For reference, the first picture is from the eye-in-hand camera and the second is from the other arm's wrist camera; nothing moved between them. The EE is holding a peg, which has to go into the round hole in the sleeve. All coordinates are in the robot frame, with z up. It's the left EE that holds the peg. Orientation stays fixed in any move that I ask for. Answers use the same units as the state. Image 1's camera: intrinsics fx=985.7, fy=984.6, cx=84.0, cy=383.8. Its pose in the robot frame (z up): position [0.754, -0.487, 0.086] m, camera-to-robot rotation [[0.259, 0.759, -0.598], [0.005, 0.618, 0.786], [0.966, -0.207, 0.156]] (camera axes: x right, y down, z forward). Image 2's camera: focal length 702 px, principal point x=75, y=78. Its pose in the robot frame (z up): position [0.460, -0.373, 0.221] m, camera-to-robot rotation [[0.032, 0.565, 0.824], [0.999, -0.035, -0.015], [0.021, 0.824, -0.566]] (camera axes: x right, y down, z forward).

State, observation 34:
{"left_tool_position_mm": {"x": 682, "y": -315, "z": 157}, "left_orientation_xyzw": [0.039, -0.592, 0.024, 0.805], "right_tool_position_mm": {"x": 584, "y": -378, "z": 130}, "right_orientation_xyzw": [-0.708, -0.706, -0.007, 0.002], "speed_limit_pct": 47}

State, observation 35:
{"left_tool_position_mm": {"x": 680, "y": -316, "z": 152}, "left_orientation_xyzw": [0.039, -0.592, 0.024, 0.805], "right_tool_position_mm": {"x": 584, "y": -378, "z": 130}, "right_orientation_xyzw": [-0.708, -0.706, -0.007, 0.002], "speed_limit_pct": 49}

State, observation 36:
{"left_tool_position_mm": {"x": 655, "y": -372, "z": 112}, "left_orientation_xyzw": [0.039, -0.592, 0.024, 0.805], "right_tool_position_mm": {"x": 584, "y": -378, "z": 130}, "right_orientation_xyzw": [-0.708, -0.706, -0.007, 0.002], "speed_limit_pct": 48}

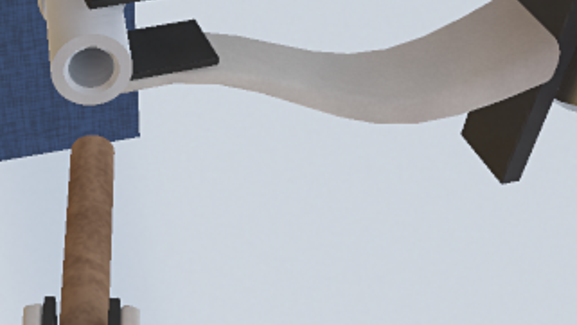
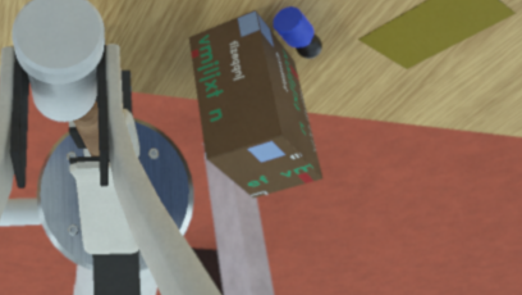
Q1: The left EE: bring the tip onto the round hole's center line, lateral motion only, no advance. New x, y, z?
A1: {"x": 655, "y": -377, "z": 113}

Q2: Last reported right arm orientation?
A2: [-0.708, -0.706, -0.007, 0.002]

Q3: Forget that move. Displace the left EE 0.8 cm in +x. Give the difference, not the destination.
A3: {"x": 8, "y": 0, "z": 0}
